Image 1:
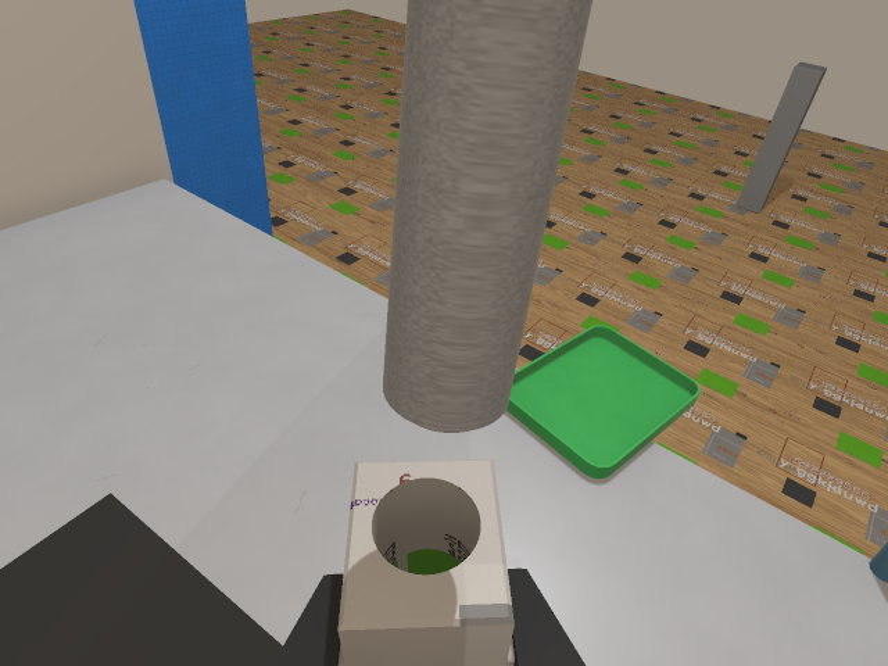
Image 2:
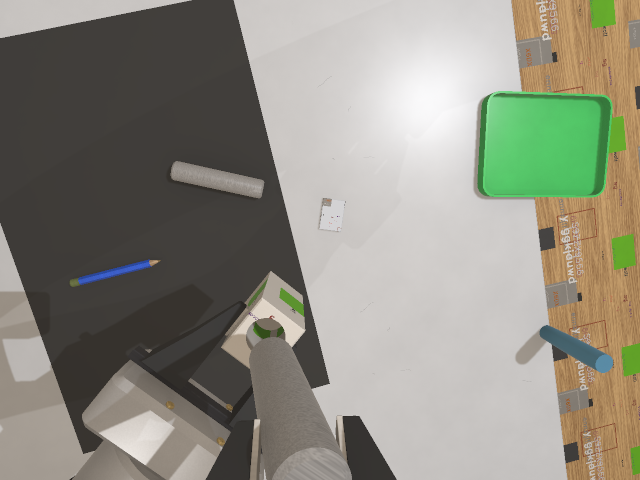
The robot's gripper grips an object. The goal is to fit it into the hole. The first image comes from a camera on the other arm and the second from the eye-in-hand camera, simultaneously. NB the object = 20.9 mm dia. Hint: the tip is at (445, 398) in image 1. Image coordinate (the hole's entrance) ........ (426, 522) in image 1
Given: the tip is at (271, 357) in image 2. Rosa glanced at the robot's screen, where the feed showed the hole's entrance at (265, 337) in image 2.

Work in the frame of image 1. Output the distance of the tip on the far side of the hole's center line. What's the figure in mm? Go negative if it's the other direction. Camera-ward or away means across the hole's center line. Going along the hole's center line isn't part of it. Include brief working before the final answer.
Image 1: tip at (445, 398), hole at (426, 522)
Image 2: tip at (271, 357), hole at (265, 337)
Let g be the gap along the axis, d the offset away from image 1's camera, and s the offset to the right in image 1
s ≈ 3.3 mm
In image 1 it looks 19.6 mm out along the axis: 0.54 g + 0.84 d - 0.02 s = 19.6
In image 2 it looks 8.7 mm out along the axis: 0.32 g - 0.83 d + 0.45 s = 8.7
Solving: g = 31.2 mm, d = 3.3 mm
Answer: 3.3

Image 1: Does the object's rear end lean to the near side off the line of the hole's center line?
No

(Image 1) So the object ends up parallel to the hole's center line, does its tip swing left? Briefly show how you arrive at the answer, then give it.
Tip at (445, 398)
50 mm back along its center line: (488, 77)
If it were straight, that would be at (451, 87)
The difference has a component of 40.3 px right
At about 8.49 px/mm, that's 40.3 / 8.49 = 4.7 mm
Its rear end leans asin(4.7 / 50) = 5° that way, so its tip points left
Answer: No

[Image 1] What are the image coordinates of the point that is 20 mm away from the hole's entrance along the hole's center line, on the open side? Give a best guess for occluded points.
(425, 457)

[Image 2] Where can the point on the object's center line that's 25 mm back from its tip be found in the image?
(277, 378)

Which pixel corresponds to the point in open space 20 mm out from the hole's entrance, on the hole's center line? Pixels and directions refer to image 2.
(263, 350)

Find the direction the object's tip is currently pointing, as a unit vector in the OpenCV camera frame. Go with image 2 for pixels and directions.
[-0.22, -0.06, 0.97]

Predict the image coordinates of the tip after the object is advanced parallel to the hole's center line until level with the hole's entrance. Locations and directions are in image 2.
(274, 336)

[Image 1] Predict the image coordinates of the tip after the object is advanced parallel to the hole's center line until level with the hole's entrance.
(442, 507)

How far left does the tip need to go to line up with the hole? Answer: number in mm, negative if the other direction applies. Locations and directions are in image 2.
4.6

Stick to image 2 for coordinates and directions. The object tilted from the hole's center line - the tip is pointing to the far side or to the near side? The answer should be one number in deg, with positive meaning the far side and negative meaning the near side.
4
